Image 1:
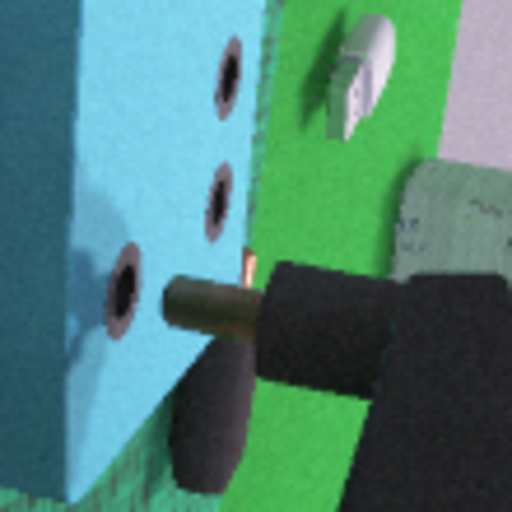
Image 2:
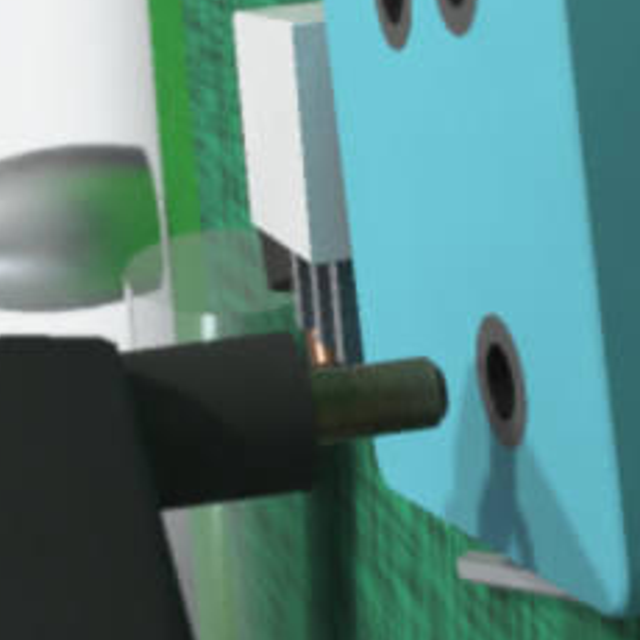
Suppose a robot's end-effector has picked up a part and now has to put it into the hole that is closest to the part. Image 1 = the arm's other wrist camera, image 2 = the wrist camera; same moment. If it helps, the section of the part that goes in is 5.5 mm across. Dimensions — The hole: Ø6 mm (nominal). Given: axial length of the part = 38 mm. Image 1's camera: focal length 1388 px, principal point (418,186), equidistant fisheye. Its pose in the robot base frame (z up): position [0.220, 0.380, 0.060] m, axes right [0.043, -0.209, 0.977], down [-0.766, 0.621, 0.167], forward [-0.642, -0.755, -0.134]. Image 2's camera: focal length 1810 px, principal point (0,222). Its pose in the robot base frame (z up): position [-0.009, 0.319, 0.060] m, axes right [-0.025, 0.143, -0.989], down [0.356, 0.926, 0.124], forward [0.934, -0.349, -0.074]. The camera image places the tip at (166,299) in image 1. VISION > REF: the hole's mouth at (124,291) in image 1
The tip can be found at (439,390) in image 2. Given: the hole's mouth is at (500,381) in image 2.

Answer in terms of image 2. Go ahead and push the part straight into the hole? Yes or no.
Yes. It's lined up and straight, so slide it straight in.
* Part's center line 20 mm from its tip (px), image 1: (359,336)
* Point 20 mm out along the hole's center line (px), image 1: (313,329)
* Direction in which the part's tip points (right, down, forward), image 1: [-0.98, -0.17, 0.13]
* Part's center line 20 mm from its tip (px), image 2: (178,426)
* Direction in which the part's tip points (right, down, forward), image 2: [0.99, -0.12, 0.07]
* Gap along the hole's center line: 5 mm
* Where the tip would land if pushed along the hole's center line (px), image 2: (500,382)
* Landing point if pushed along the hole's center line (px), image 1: (124,290)
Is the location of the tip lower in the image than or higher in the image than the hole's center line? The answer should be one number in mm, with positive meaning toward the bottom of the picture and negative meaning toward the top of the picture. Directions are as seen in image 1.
0
